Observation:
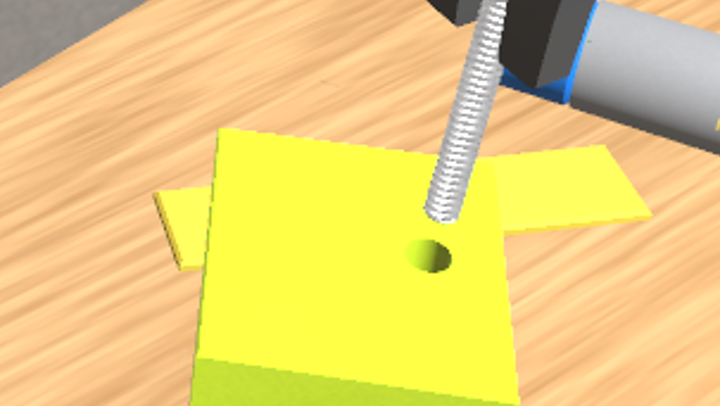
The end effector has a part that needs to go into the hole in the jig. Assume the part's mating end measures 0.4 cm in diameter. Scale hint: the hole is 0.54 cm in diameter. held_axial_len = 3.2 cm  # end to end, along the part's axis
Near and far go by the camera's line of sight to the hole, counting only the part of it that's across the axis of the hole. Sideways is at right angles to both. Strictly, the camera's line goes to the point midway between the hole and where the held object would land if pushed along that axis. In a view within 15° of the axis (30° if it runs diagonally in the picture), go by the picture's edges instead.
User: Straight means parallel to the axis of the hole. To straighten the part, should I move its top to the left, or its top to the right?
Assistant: Top to the left

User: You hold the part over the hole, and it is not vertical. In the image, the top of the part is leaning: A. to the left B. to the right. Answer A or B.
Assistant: B

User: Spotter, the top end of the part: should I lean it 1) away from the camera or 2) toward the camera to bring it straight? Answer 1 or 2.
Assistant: 2

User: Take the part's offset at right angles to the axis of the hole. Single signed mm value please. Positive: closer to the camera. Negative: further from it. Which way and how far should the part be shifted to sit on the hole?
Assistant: -3.2

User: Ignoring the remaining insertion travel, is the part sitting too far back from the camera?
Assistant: No.
